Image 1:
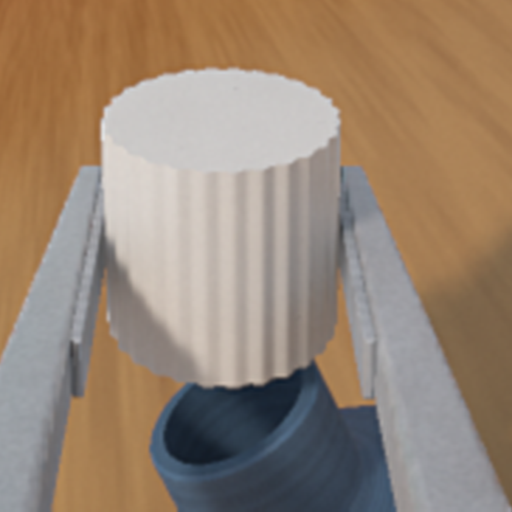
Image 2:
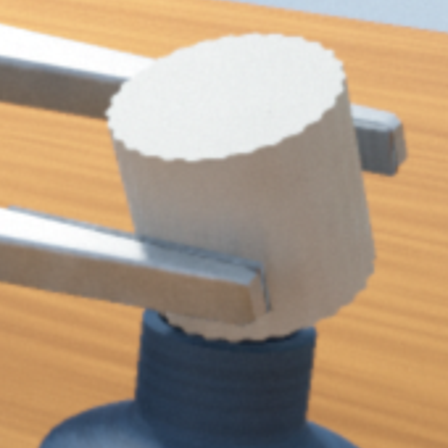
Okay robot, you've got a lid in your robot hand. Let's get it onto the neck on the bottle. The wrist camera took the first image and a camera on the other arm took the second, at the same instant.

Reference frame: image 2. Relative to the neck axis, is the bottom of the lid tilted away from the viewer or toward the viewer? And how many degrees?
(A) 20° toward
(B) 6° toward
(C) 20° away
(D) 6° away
C
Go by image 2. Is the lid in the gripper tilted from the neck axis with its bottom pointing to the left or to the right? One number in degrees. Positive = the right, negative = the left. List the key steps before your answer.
Bottom at (261, 270)
20 mm back along its center line: (236, 153)
If it were straight, that would be at (277, 133)
The difference has a component of 38.2 px to the left
At about 7.38 px/mm, that's 38.2 / 7.38 = 5.2 mm
Its upper end leans asin(5.2 / 20) = 15° that way, so its bottom points to the right
Answer: 15
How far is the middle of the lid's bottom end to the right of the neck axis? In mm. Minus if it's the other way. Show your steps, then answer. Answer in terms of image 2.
Bottom at (261, 270), neck at (229, 320)
Gap along the axis ≈ 9.6 mm
Pushed straight on, it lands at (254, 335)
Its miss has a component of 26.0 px to the right
Scale that way ≈ 7.0 px/mm
Offset = 26.0 / 7.0 = 3.7 mm
Answer: 3.7
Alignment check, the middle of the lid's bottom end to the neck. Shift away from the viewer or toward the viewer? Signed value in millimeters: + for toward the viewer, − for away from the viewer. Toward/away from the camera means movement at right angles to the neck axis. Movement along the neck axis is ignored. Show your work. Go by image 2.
Image 2: bottom at (261, 270), neck at (229, 320)
Image 1: bottom at (222, 312), neck at (232, 405)
Let g be the gap along the axis, d the offset away from image 2's camera, and s the offset to the right in image 2
s ≈ 3.7 mm
In image 2 it looks 7.4 mm out along the axis: 0.95 g + 0.3 d = 7.4
In image 1 it looks 4.6 mm across the axis (right is positive): -0.97 d - 0.26 s = 4.6
Solving: g = 9.6 mm, d = -5.7 mm
Answer: -5.7
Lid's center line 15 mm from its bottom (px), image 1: (221, 214)
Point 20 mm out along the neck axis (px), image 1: (168, 281)
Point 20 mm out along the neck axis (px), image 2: (244, 188)
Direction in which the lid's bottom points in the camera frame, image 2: [0.27, 0.80, 0.53]
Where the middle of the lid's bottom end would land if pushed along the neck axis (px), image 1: (251, 370)
